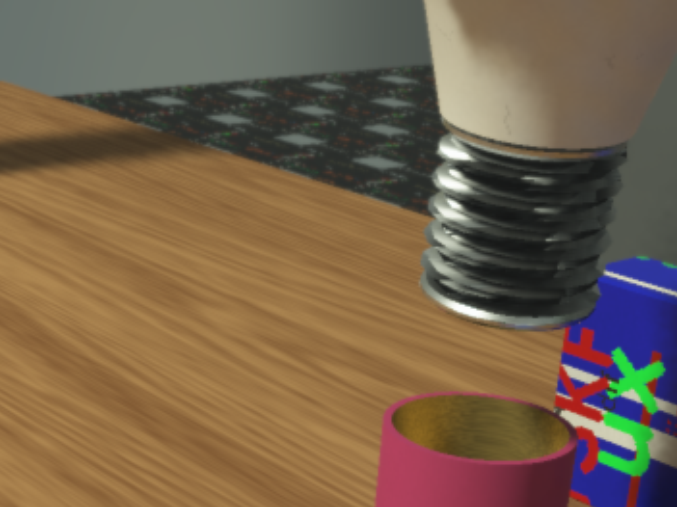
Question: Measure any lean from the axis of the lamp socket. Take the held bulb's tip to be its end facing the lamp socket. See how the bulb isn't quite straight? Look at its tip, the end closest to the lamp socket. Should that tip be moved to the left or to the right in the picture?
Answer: Right
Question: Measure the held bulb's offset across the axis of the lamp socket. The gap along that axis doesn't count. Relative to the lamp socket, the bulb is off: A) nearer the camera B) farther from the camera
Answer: A
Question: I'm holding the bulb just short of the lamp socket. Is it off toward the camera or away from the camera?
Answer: It's off toward the camera.
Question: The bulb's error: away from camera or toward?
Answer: Toward the camera.
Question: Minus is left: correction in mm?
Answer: -1 mm
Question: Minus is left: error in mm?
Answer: 1 mm
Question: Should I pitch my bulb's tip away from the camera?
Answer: No.
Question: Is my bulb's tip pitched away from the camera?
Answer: Yes.
